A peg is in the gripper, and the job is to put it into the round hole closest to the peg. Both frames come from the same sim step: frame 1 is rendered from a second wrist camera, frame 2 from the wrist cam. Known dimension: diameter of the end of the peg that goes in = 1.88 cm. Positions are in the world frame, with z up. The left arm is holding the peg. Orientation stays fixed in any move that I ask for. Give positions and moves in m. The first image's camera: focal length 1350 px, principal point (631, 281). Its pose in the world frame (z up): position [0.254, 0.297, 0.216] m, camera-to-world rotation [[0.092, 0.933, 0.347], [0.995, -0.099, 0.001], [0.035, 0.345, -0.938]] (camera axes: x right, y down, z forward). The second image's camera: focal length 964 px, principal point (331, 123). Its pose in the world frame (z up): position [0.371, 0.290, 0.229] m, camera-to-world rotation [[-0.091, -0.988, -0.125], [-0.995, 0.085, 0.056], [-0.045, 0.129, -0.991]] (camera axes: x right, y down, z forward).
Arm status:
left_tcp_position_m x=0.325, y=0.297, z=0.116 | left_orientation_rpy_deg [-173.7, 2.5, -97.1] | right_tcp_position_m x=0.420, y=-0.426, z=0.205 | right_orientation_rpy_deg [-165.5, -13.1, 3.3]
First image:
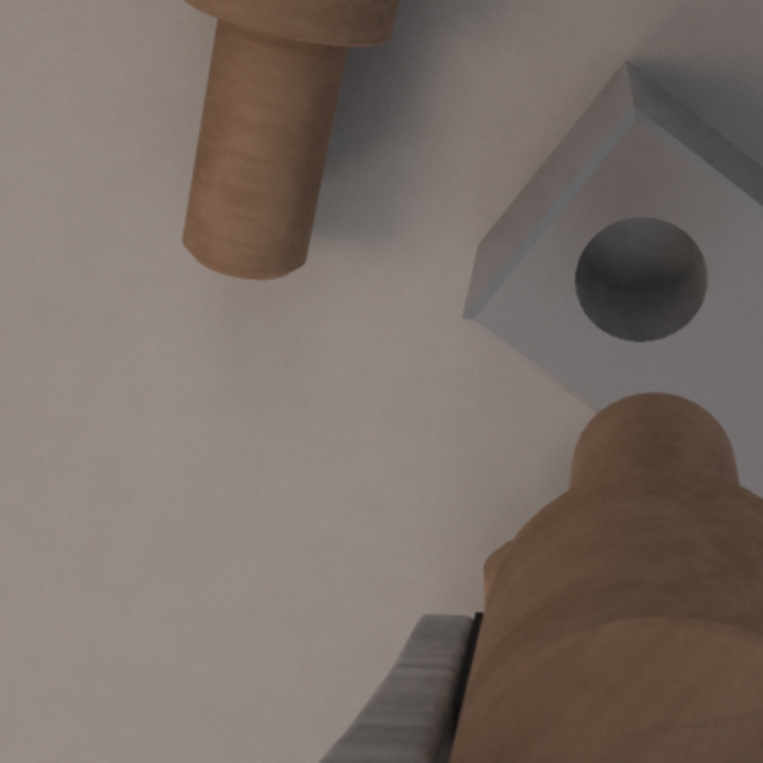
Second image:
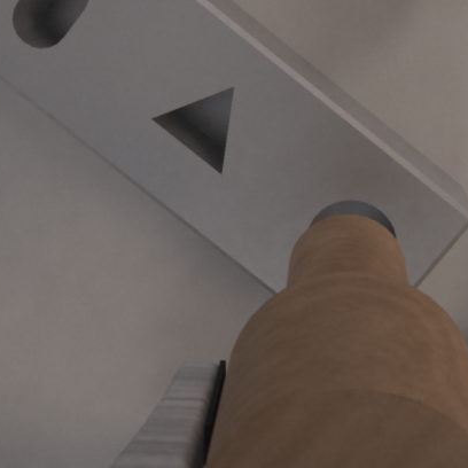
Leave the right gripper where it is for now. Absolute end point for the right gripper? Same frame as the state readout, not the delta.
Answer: x=0.420, y=-0.426, z=0.205
